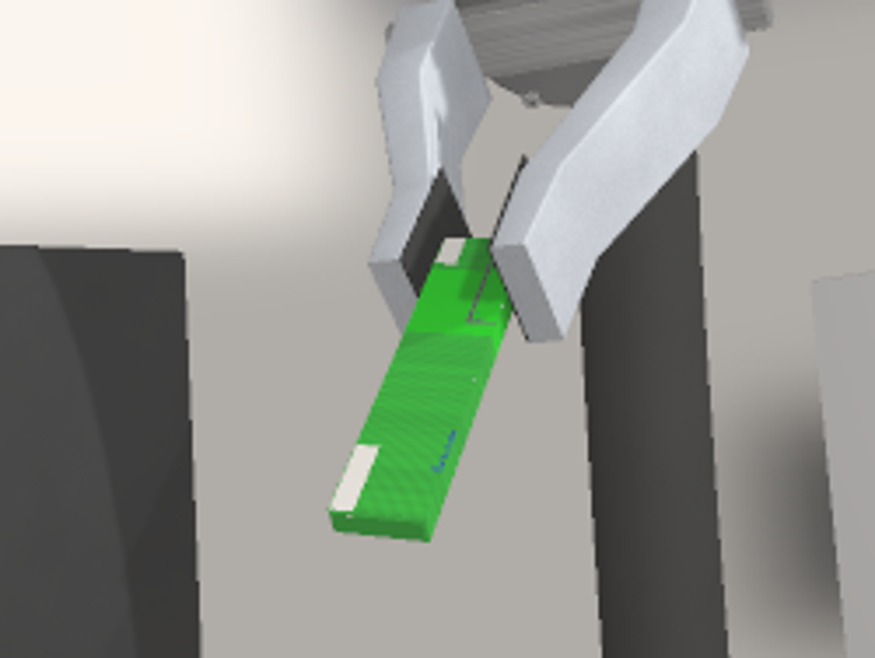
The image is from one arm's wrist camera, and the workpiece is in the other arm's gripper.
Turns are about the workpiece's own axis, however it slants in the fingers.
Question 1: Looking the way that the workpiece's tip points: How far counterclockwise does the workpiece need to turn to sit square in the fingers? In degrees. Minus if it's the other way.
-11
